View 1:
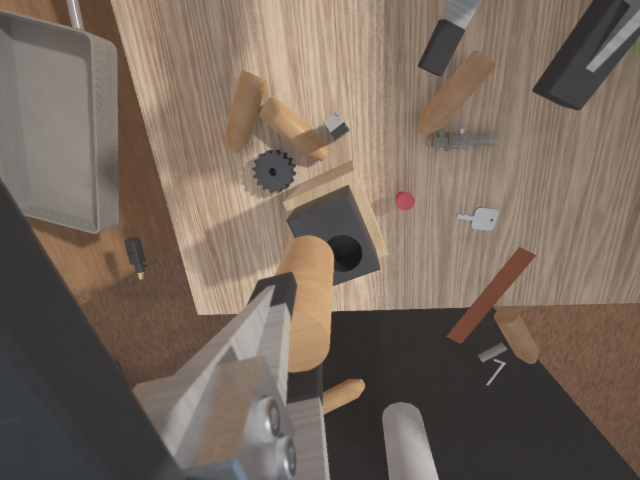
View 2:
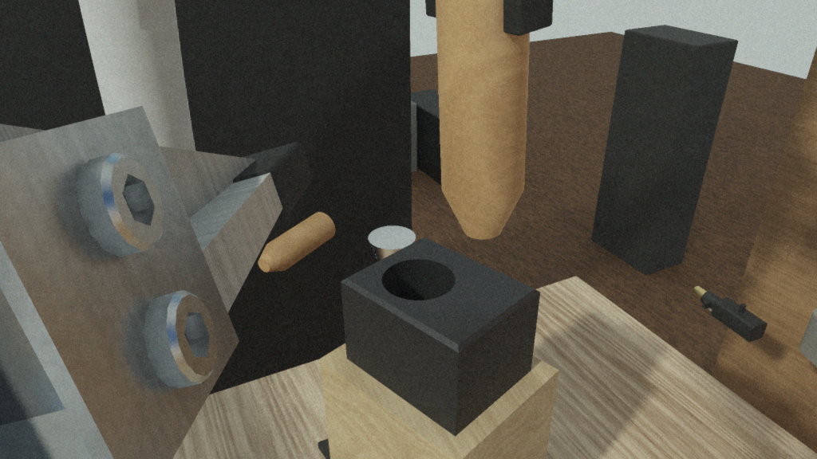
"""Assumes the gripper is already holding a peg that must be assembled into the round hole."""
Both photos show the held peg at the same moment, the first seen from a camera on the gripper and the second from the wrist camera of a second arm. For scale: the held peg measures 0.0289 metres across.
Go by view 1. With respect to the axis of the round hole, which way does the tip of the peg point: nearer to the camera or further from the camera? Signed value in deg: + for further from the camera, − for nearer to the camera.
-3
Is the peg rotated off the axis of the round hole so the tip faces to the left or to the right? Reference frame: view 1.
Left
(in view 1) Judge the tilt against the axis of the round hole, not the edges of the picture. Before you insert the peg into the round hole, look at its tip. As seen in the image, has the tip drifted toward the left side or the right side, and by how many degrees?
The left side, 2 degrees
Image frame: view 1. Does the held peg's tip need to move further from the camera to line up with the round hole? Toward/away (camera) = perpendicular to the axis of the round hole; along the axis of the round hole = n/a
Yes
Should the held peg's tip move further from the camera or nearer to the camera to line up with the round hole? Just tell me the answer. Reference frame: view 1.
Further
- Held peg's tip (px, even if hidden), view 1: (311, 246)
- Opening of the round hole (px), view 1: (342, 253)
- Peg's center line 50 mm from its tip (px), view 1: (301, 289)
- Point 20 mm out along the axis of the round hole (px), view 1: (341, 265)
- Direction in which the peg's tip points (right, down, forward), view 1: [0.07, -0.39, 0.92]
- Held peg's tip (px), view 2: (482, 230)
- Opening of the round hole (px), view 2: (418, 278)
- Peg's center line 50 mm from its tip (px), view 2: (482, 94)
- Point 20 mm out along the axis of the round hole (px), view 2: (418, 234)
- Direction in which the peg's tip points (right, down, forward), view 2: [0.05, 0.89, 0.46]
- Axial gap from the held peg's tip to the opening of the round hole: 25.4 mm
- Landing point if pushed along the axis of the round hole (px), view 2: (479, 288)
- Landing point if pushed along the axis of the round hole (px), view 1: (316, 233)
